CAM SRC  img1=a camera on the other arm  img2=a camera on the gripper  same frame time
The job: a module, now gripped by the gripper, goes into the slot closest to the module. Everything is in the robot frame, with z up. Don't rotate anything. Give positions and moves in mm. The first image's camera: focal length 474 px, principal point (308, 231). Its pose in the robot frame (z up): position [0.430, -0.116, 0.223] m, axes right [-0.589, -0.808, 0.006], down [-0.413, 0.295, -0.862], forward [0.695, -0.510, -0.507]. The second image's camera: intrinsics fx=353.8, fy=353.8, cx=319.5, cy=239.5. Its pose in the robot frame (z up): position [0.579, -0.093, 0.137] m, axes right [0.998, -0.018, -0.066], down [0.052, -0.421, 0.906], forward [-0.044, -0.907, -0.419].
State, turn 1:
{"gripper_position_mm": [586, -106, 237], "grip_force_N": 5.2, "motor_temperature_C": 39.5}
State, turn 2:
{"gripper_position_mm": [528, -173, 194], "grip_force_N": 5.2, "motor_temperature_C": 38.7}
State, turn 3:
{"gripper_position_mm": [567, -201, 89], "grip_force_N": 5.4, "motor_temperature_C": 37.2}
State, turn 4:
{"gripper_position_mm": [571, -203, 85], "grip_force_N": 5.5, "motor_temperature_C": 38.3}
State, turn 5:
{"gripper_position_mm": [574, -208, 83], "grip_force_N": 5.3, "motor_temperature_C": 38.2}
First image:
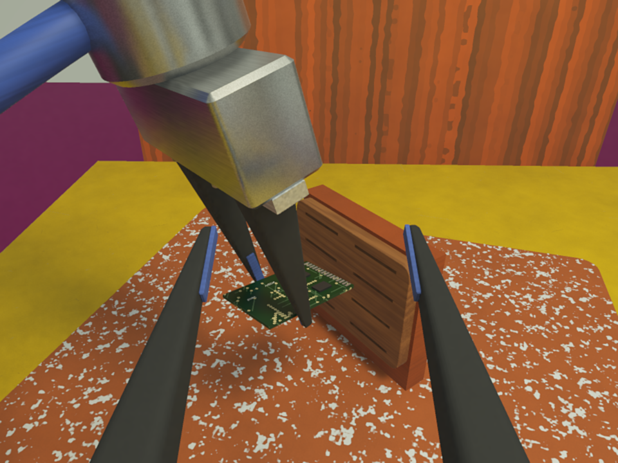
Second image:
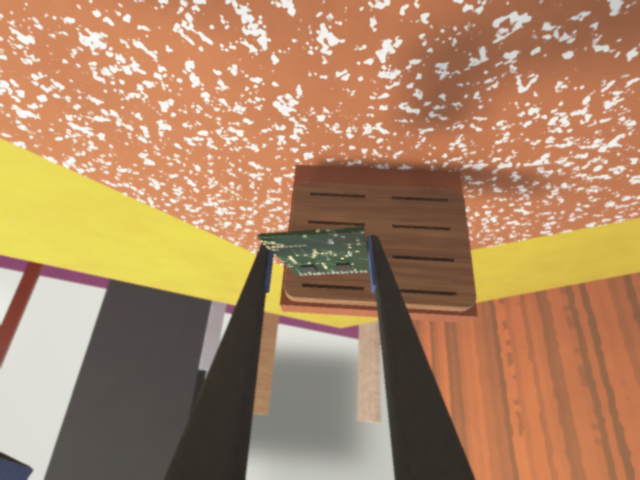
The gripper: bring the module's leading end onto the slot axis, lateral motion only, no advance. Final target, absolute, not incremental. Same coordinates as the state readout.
[574, -208, 80]
